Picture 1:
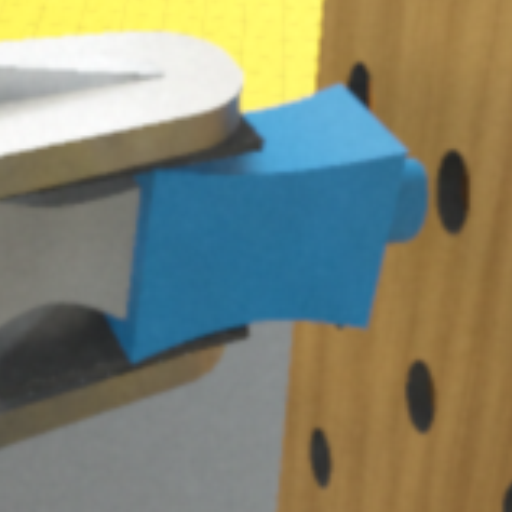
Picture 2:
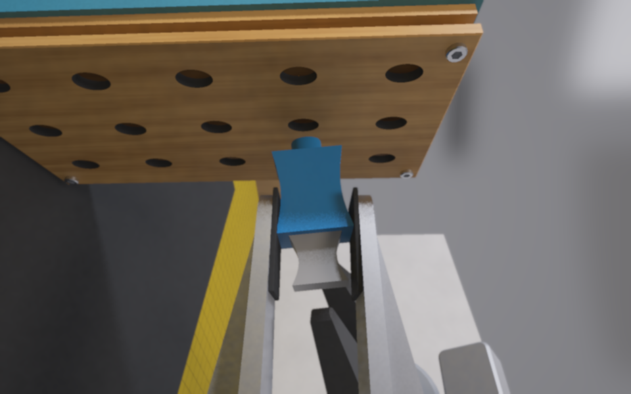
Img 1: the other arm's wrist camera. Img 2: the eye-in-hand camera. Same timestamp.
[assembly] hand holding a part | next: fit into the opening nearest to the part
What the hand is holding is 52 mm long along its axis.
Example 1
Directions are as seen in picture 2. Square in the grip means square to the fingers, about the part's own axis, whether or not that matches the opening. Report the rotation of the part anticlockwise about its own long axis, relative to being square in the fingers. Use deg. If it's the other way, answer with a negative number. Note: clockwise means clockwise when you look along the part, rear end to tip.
+1
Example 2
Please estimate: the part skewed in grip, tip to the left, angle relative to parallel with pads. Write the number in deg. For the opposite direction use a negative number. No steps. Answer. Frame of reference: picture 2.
+6
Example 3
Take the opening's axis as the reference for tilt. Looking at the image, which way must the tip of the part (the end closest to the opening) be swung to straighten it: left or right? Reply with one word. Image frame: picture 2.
right
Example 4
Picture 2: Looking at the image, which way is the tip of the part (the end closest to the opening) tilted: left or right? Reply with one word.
left
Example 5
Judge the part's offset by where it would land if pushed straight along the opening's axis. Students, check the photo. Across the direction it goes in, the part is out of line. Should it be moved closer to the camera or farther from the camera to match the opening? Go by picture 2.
Closer
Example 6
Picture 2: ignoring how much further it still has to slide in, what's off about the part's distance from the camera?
it's too far
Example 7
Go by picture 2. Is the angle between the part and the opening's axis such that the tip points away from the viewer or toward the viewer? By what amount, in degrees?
0°
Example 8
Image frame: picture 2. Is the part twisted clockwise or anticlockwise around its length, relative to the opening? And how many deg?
1° clockwise
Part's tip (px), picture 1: [411, 200]
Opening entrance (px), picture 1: [452, 192]
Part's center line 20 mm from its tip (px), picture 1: [257, 216]
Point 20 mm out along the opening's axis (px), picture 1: [302, 220]
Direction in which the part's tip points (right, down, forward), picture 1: [0.89, -0.10, 0.45]
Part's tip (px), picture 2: [305, 142]
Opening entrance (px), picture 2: [303, 125]
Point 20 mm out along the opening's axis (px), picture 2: [302, 173]
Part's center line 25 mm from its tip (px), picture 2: [312, 205]
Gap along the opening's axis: 6 mm
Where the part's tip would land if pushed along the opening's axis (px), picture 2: [305, 127]
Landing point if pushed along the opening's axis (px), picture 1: [458, 191]
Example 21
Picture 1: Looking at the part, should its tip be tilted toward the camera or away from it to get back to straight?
toward
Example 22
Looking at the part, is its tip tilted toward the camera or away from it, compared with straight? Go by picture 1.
away
